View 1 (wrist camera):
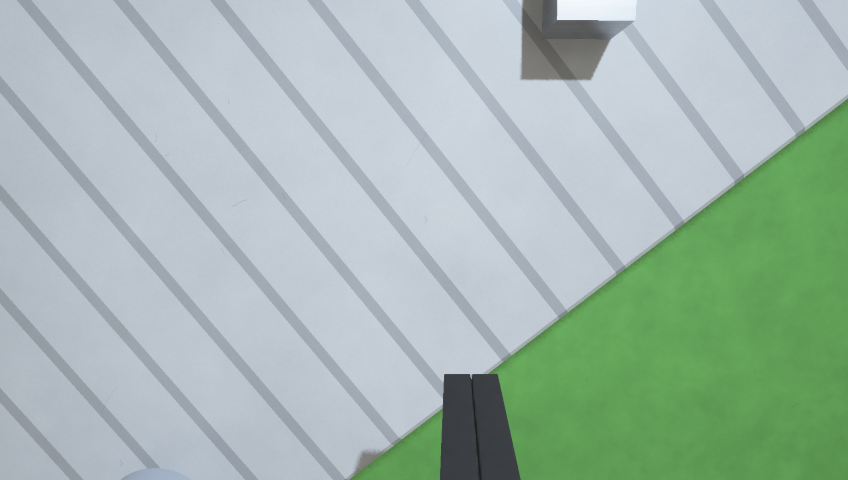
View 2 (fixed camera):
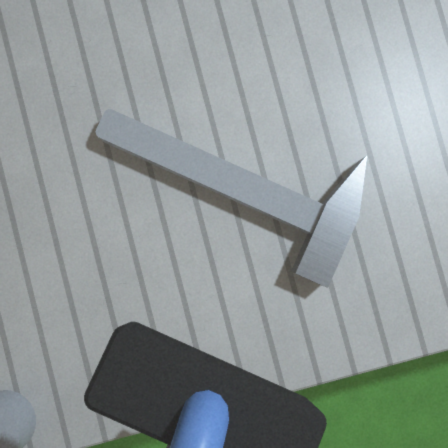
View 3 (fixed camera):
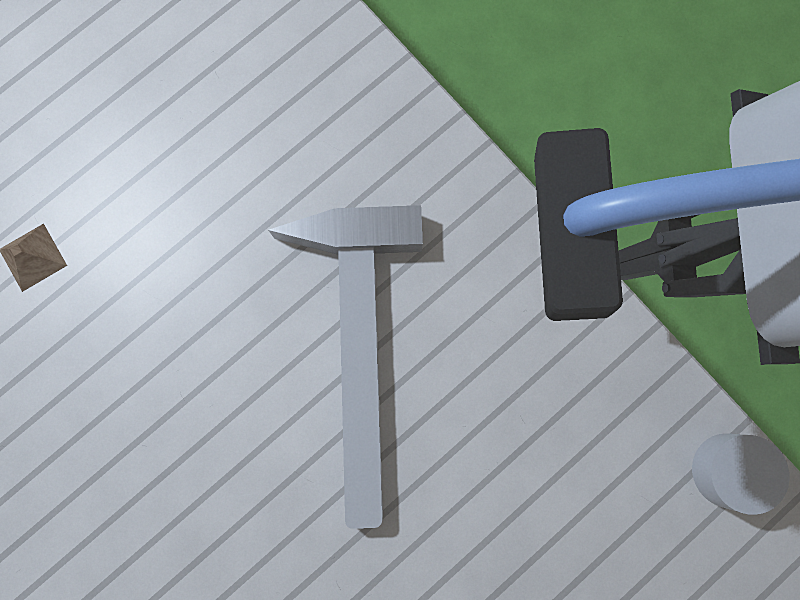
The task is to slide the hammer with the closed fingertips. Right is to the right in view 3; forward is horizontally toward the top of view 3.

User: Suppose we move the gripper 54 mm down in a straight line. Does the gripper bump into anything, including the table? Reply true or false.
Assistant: false
